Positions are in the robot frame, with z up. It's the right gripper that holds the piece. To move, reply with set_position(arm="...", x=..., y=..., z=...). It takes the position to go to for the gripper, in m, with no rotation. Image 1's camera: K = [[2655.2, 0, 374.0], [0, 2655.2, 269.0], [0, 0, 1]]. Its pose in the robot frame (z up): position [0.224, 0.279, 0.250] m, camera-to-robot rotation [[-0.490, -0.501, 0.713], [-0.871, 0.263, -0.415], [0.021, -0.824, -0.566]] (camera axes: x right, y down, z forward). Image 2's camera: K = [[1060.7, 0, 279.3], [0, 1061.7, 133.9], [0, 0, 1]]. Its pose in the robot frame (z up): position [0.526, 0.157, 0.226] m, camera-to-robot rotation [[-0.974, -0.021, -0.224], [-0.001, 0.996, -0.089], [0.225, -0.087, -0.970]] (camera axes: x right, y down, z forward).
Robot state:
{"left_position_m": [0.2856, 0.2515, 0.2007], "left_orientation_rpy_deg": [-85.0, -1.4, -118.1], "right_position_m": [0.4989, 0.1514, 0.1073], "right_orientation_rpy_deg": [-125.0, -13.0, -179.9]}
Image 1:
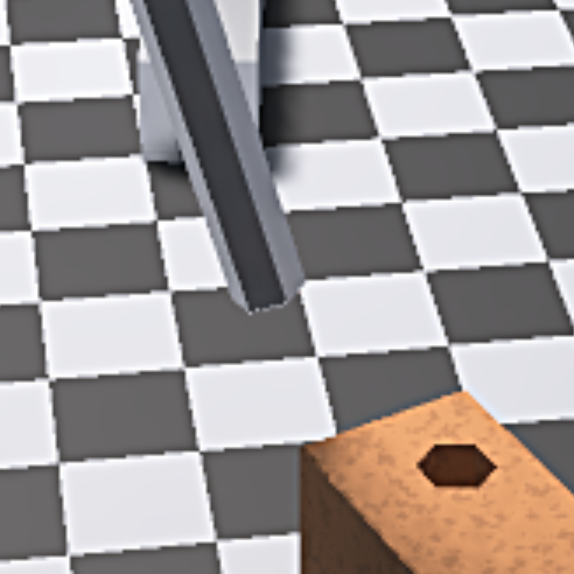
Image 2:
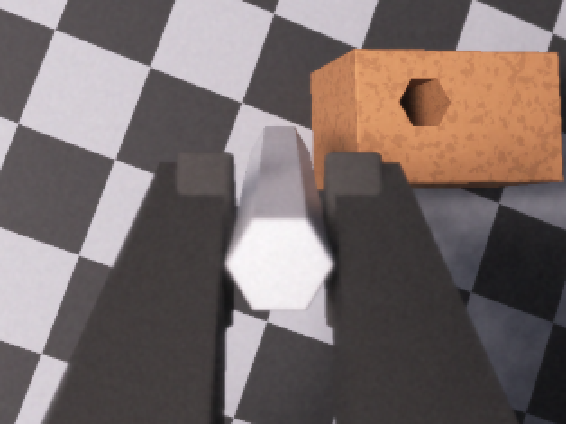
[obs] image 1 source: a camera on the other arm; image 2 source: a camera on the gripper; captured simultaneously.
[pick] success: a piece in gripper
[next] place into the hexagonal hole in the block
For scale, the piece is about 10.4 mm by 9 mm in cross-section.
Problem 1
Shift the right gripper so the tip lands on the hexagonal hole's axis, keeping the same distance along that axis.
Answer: set_position(arm="right", x=0.4674, y=0.1404, z=0.1073)
